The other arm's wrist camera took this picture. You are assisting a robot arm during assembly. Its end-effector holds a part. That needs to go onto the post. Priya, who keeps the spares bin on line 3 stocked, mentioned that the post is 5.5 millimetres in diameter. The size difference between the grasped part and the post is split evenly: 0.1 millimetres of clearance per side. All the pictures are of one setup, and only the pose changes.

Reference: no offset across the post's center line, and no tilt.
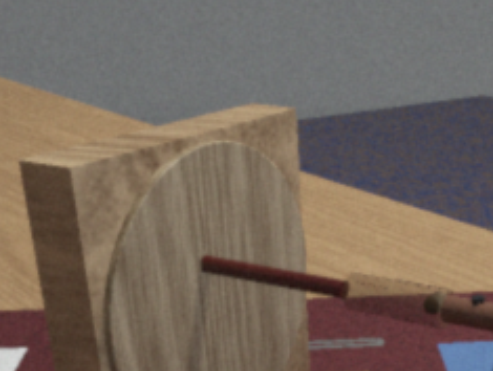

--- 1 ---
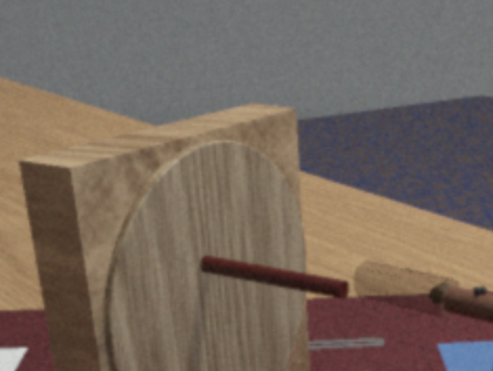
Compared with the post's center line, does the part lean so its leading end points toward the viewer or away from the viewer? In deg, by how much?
6° away
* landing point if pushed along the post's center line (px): [361, 278]

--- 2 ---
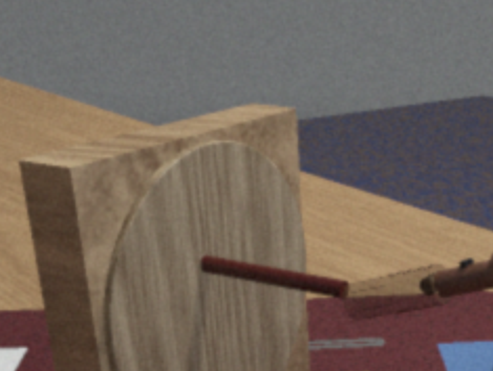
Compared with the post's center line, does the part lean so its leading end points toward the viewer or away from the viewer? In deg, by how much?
10° away
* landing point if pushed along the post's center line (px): [344, 300]

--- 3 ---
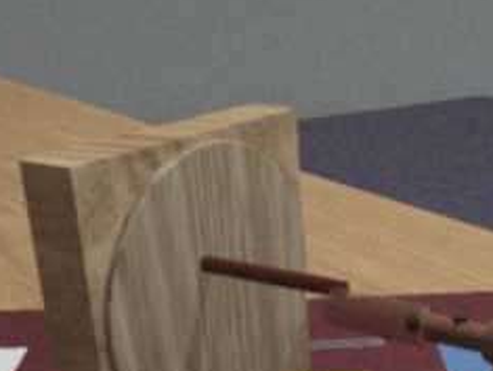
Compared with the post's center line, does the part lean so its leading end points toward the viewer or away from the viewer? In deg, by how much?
0°
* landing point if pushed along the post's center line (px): [331, 306]

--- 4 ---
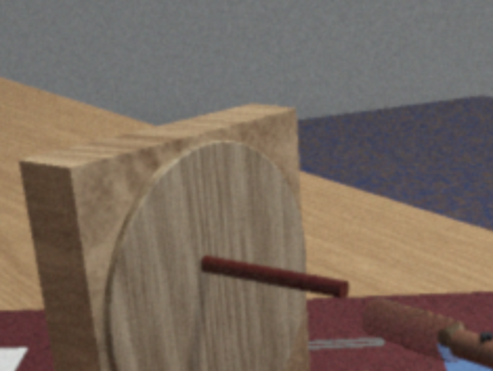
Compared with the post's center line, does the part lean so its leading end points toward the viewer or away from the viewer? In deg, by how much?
13° away
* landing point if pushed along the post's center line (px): [337, 309]
